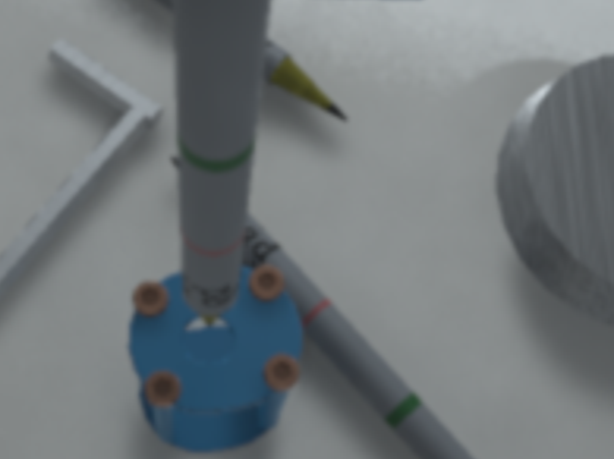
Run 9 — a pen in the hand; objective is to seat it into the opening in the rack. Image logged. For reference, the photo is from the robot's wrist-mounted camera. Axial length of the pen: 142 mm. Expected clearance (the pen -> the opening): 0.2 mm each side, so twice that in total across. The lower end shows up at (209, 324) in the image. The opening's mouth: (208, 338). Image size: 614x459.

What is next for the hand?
It's lined up and straight, so push it straight in.
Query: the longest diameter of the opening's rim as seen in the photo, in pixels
51
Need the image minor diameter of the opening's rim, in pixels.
49
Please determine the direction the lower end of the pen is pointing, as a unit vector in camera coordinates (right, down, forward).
[-0.03, 0.35, 0.94]
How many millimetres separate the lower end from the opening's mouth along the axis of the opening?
10 mm
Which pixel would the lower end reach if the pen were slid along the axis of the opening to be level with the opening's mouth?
(208, 338)
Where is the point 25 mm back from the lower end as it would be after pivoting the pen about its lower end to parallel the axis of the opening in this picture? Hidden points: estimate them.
(210, 282)
